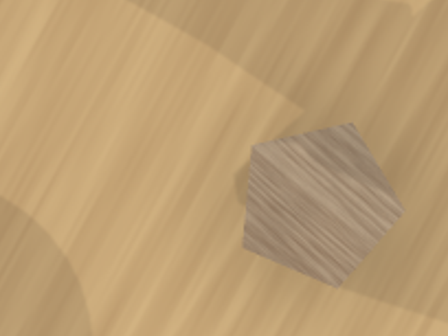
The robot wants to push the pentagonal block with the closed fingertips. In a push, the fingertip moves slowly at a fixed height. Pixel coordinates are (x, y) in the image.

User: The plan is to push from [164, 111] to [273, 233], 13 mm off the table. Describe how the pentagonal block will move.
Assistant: It slides, and turns counterclockwise by about 30° (seen from above).
